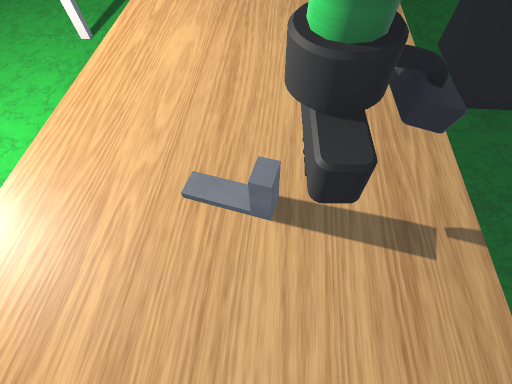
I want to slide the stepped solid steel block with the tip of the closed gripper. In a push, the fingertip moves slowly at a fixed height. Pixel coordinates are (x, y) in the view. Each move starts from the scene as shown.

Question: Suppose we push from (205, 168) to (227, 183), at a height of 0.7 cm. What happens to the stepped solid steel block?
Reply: It slides, and turns counterclockwise by about 10° (seen from above).

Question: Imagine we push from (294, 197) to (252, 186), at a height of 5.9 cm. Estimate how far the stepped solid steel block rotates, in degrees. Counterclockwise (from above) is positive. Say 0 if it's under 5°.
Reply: -14
